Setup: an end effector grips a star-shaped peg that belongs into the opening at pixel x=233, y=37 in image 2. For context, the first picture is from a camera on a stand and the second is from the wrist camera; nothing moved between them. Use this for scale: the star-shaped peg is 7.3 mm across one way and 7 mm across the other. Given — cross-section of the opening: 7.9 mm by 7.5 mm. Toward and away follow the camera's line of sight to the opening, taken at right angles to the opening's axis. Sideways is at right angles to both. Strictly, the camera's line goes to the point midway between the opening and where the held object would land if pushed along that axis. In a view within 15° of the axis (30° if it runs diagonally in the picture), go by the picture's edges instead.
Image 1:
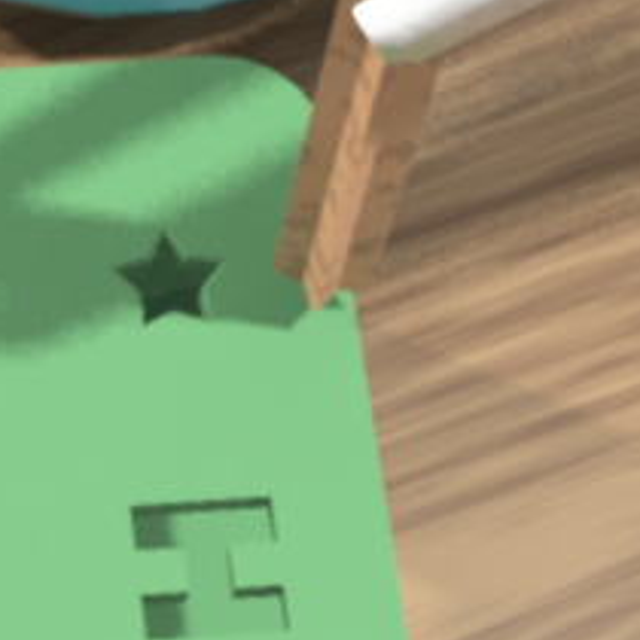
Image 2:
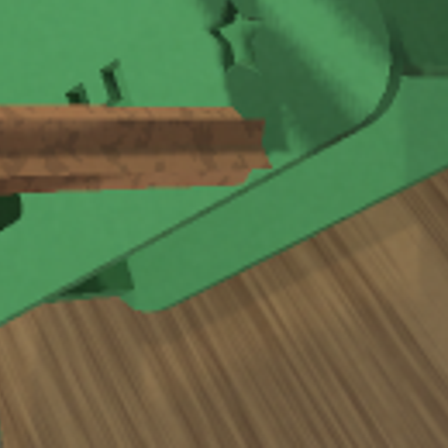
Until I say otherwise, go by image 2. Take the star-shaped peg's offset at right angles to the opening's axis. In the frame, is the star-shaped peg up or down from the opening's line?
It's down from the line in the frame.

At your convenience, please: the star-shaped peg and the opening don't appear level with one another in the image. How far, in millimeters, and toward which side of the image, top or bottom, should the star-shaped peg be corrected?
Toward the top, 10.5 mm

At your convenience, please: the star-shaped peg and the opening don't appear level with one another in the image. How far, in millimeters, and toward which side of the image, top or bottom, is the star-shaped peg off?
Toward the bottom, 10.5 mm

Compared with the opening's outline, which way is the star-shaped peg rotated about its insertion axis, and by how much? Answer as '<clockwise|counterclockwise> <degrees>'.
counterclockwise 17

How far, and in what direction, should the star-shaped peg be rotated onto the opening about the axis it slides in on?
17 degrees clockwise

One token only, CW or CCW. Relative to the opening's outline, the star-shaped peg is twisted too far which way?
CCW

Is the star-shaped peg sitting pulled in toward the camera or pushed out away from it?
Pulled in toward the camera, 3.0 mm.
